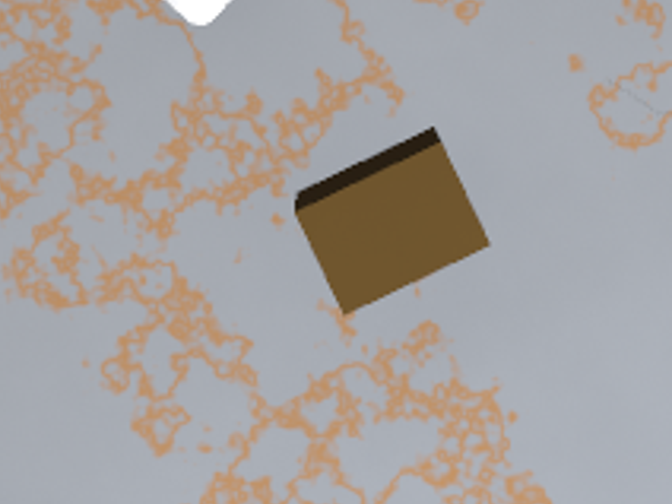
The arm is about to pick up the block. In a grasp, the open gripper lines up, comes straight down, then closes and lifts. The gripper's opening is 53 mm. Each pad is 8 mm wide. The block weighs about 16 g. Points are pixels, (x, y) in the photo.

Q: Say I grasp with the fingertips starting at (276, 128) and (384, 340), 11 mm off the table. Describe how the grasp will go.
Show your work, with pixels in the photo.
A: Way in: clear.
The fingers overlap it by 9 mm from their tips.
Width at the pads: 24 mm
Once gripped, the pads press on it head-on.
Weight: about 16 g
Center of mass: (390, 217), 15 mm horizontally from the middle of where it's gripped
The pads can hold that.
Answer: It's held firmly, and lifts cleanly.
